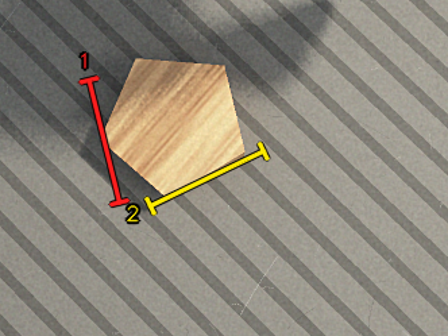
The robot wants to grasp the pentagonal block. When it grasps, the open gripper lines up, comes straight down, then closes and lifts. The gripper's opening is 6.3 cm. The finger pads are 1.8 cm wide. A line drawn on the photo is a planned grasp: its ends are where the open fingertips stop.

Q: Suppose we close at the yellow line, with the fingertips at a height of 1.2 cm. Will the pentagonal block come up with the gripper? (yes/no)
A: yes
